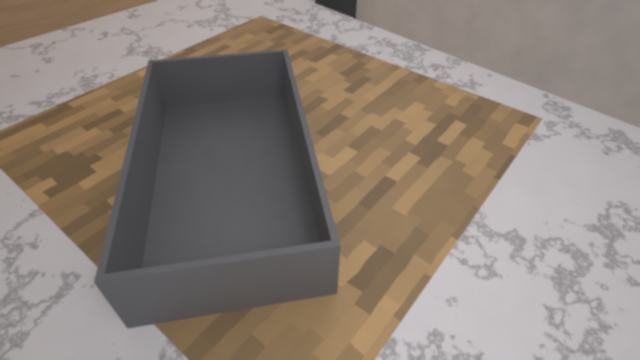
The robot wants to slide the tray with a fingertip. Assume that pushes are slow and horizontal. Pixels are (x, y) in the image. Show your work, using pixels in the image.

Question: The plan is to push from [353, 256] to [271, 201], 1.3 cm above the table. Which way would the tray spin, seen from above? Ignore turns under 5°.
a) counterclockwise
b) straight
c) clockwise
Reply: Center of mass: [227, 164]
Looking along the push, its line passes 0.4 cm left of the center of mass.
The fingertip meets that side 50° from head-on, so it slides along it, and the force ends up left of the center of mass.
That turns it clockwise.
Answer: c
